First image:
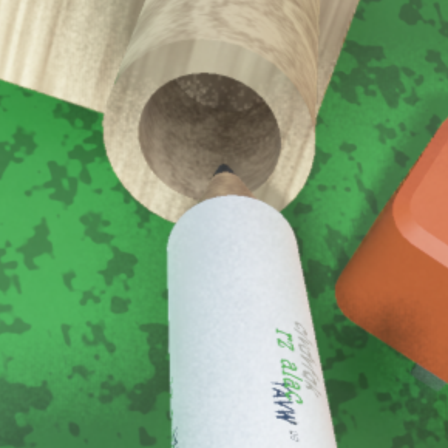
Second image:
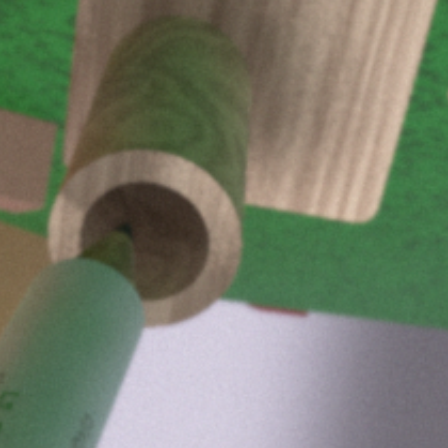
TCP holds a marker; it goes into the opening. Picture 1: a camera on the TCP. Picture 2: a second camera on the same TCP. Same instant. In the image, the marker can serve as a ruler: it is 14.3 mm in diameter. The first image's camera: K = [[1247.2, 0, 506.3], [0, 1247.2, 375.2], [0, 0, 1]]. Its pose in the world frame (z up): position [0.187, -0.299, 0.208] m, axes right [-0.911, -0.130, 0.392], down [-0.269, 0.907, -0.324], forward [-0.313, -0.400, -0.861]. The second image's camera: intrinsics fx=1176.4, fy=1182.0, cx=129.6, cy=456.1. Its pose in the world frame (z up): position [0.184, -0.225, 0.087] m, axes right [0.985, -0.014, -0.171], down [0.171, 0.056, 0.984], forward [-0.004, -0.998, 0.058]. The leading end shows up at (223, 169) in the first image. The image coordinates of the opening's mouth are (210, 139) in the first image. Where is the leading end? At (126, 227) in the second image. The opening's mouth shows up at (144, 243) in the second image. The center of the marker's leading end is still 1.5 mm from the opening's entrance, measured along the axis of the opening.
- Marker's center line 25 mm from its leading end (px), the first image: (234, 267)
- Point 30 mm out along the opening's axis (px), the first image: (186, 258)
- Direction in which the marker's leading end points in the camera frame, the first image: [-0.23, -0.56, 0.79]
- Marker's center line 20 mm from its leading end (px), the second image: (89, 305)
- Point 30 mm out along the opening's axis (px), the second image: (118, 363)
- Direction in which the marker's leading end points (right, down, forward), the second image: [0.22, -0.61, 0.76]
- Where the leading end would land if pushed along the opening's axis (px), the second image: (127, 222)
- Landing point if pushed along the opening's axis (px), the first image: (224, 164)

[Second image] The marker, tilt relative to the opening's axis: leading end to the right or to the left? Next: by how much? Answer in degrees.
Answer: 6° right

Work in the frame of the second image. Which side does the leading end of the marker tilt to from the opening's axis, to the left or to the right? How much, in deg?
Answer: 6° right

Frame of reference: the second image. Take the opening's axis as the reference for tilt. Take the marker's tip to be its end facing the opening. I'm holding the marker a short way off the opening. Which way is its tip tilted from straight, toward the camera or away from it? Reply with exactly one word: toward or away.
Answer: toward

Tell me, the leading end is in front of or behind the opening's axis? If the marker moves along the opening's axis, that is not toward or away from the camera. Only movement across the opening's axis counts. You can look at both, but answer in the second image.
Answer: In front
